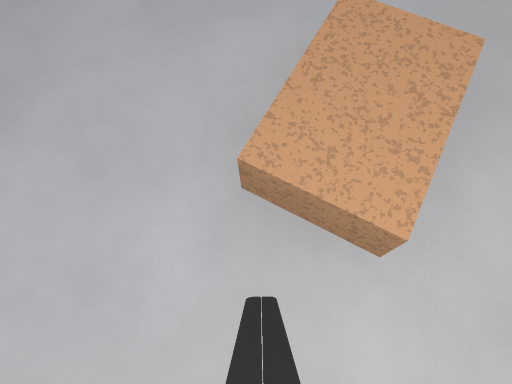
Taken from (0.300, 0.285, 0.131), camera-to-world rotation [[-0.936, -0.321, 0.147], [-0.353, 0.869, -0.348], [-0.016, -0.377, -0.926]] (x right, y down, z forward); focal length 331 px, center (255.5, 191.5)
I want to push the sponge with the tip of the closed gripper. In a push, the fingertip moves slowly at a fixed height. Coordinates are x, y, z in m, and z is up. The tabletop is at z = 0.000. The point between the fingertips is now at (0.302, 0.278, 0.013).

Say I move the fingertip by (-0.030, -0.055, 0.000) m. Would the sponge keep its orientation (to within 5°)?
No

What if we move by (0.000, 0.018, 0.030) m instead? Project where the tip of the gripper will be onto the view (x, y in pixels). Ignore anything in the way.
(234, 370)

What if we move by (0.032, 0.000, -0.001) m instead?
(178, 271)
